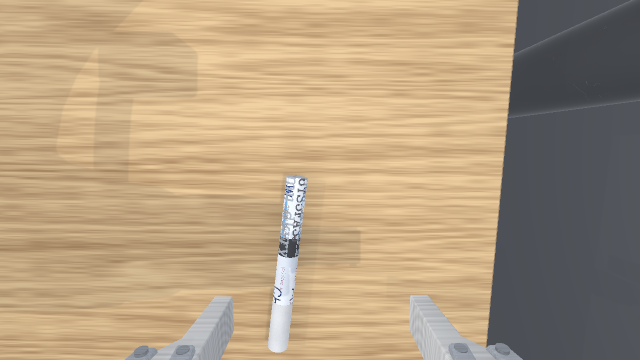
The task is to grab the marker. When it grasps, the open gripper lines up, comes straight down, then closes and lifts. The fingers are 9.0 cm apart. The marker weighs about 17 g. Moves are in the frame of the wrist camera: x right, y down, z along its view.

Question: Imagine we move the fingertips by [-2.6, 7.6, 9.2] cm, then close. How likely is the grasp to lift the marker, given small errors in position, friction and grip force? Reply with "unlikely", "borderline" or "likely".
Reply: borderline

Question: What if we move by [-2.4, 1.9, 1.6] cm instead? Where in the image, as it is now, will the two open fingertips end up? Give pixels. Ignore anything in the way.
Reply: [200, 334] and [358, 333]

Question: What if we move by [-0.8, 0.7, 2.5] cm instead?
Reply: [232, 306] and [382, 305]

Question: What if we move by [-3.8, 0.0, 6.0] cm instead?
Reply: [206, 274] and [330, 273]

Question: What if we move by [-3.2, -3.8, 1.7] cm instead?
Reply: [186, 234] and [344, 232]
